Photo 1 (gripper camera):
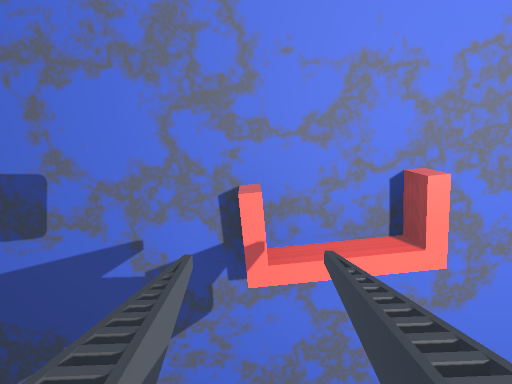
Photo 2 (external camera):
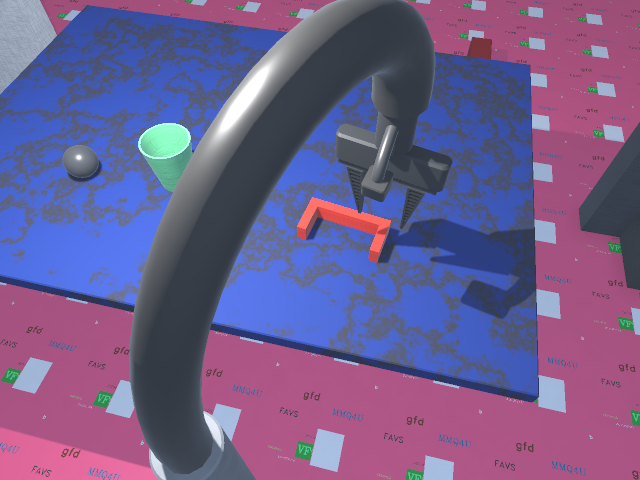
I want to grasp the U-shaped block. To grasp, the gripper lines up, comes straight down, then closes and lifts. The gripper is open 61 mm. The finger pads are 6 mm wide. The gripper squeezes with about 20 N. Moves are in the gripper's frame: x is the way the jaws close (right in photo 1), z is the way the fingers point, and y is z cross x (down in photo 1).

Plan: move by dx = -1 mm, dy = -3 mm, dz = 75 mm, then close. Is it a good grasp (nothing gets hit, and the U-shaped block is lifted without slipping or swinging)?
Yes.

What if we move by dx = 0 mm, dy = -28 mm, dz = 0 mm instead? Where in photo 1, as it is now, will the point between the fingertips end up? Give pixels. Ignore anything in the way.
[257, 200]

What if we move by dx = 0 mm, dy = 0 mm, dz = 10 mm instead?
[257, 250]
